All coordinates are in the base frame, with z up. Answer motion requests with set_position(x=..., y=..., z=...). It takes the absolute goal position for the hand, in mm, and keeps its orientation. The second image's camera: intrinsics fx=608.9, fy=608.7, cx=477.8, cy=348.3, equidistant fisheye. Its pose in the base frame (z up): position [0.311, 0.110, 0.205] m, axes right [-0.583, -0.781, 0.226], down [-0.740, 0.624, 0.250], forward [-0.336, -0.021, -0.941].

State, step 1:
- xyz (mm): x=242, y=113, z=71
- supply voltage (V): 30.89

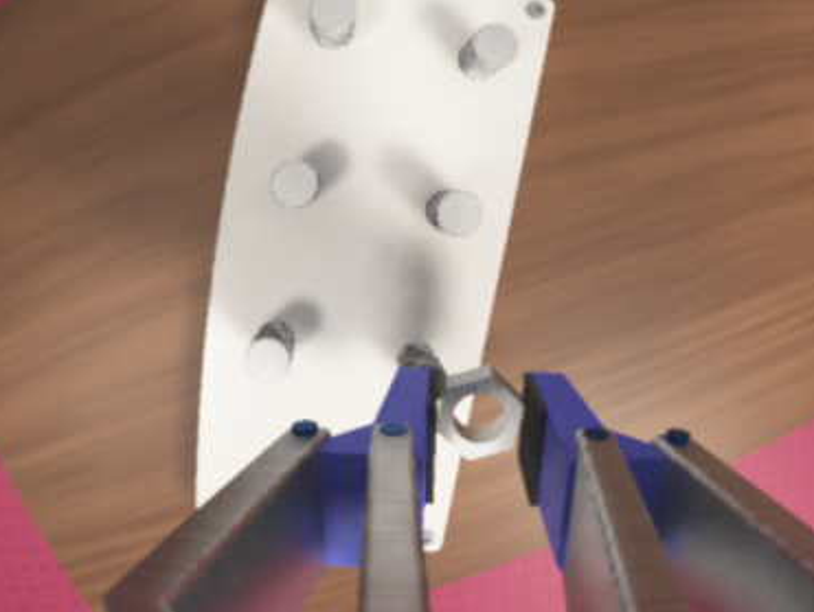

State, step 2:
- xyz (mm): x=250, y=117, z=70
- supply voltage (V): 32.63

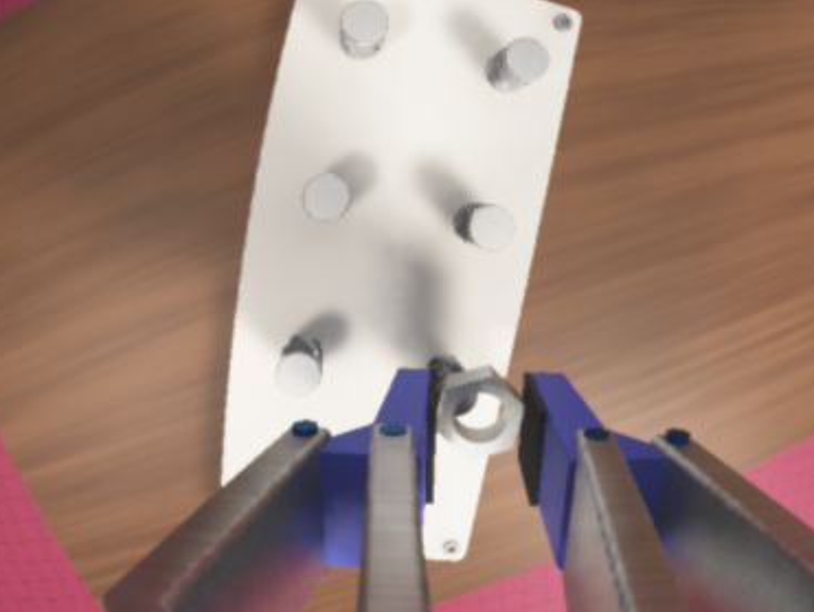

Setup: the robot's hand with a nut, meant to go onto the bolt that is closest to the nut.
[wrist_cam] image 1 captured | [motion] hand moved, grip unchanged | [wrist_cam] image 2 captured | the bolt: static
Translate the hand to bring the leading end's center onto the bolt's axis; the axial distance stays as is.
set_position(x=254, y=120, z=70)

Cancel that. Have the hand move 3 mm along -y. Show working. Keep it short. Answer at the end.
Now at x=250, y=117, z=70
Move by x=0, y=-3, z=0
x: 250 + 0 = 250
y: 117 - 3 = 114
z: 70 + 0 = 70
Final answer: set_position(x=250, y=114, z=70)

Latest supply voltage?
32.63 V
